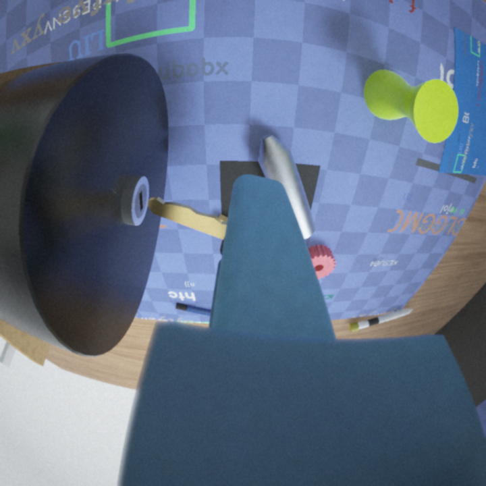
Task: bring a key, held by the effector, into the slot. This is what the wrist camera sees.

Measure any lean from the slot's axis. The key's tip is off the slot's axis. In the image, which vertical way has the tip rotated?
Up
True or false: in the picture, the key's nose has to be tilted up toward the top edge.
False
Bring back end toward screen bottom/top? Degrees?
Toward screen top, 12°
